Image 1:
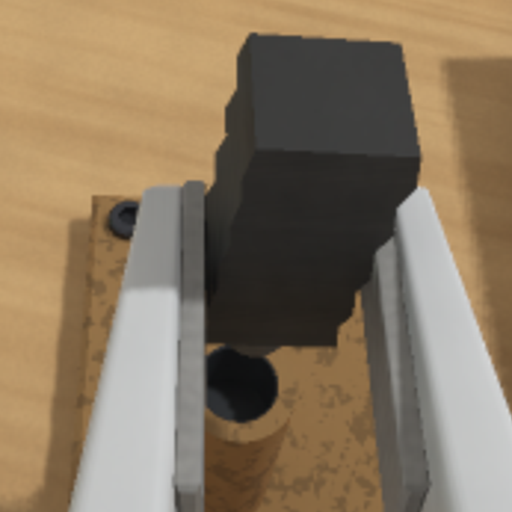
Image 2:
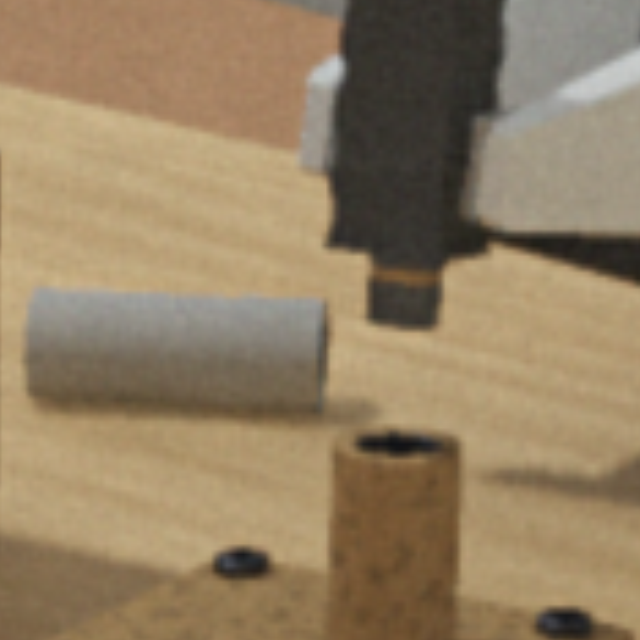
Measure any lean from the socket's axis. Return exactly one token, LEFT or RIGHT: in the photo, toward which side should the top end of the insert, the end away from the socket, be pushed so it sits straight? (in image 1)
LEFT
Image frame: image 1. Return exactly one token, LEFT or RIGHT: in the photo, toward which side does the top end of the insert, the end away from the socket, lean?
RIGHT
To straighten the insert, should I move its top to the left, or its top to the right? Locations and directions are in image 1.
Top to the left
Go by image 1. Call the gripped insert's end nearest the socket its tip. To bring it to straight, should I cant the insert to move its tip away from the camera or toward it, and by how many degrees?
Tip toward the camera, 6°
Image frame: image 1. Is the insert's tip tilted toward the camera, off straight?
No.
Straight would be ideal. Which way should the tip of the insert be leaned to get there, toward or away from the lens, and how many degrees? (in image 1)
Toward the lens, 6°
